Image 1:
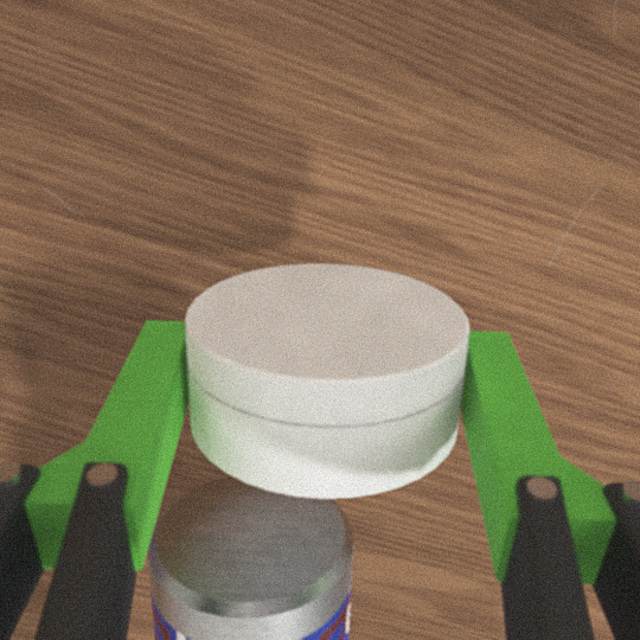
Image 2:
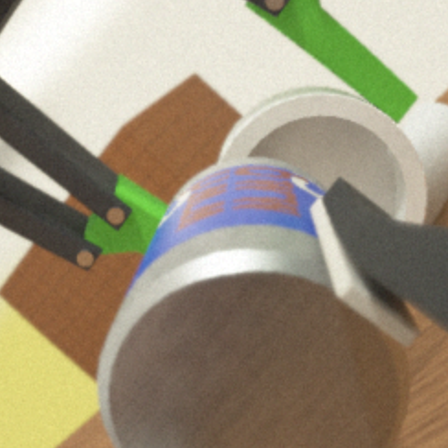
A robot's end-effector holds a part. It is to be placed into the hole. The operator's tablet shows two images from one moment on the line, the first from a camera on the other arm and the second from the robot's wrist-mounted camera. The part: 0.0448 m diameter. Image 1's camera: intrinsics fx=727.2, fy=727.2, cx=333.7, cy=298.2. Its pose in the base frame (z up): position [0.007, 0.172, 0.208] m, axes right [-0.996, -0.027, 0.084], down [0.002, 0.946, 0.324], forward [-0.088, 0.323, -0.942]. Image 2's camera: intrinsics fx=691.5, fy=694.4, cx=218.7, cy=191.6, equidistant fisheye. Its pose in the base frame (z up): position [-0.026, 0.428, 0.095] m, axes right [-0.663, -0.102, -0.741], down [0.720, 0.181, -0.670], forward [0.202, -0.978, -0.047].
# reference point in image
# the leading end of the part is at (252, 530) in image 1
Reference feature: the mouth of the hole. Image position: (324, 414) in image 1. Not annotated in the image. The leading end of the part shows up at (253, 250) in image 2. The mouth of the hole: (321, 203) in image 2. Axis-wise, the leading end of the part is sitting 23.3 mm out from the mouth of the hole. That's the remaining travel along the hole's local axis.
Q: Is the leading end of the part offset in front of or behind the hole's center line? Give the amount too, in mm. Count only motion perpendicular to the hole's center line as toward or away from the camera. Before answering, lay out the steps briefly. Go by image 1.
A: Image 1: leading end at (252, 530), hole at (324, 414)
Image 2: leading end at (253, 250), hole at (321, 203)
Let g be the gap along the axis, d the offset away from image 1's camera, and s the offset to the right in image 1
s ≈ -15.7 mm
In image 1 it looks 25.5 mm out along the axis: 0.85 g - 0.53 d - 0.03 s = 25.5
In image 2 it looks 4.5 mm out along the axis: 0.26 g + 0.86 d - 0.45 s = 4.5
Solving: g = 23.2 mm, d = -10.0 mm
So: In front, 10.0 mm

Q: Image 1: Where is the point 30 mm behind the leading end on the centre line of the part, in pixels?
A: (253, 631)

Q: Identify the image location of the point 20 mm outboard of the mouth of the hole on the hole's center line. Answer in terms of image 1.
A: (322, 488)

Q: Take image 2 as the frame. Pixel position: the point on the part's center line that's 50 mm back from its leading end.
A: (253, 344)

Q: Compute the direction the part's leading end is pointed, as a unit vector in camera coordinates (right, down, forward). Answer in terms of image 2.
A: [0.05, -0.23, 0.97]

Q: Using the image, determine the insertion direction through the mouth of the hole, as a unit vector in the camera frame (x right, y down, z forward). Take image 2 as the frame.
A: [0.05, -0.23, 0.97]

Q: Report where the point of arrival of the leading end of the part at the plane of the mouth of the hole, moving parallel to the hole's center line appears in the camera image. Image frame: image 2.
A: (253, 223)

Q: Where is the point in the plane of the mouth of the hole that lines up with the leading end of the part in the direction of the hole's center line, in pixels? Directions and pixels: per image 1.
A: (250, 440)

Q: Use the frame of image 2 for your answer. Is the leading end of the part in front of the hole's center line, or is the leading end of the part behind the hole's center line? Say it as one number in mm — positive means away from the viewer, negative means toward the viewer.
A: 1.9
